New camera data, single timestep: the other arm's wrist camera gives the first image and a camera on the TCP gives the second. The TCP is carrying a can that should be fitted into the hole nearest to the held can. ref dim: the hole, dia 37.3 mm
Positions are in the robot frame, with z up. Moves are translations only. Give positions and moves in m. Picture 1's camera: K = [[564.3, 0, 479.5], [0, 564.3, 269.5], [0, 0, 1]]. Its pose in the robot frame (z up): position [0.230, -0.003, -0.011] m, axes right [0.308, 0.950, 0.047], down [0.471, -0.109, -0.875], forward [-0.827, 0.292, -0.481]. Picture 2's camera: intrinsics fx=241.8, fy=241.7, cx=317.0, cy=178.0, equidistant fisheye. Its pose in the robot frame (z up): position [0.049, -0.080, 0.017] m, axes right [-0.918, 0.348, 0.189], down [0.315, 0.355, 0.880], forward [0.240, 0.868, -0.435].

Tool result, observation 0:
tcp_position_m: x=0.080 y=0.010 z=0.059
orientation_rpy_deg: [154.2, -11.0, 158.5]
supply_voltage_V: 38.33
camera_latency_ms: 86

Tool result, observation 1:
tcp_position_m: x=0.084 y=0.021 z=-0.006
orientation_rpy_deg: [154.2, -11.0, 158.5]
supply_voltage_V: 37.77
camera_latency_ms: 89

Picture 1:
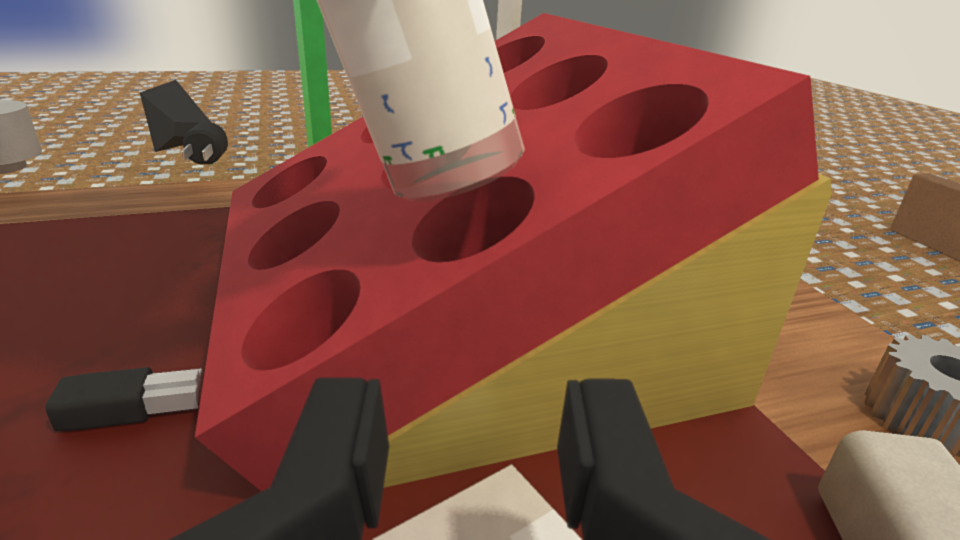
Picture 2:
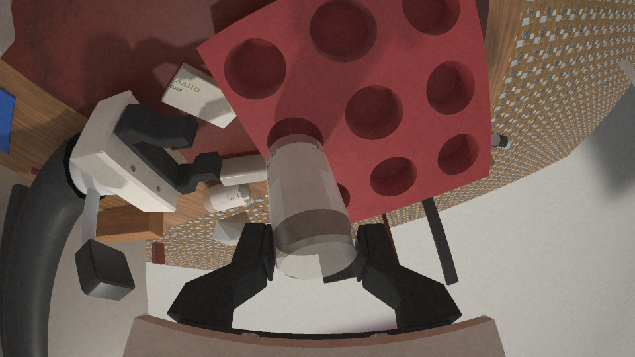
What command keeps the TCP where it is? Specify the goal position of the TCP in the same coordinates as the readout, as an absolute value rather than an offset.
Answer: x=0.084 y=0.021 z=-0.006
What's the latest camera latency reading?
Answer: 89 ms
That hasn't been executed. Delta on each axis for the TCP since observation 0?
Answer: x=0.004 y=0.011 z=-0.065
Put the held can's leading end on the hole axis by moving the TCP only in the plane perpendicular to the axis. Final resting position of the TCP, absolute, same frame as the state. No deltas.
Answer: x=0.084 y=0.019 z=-0.007
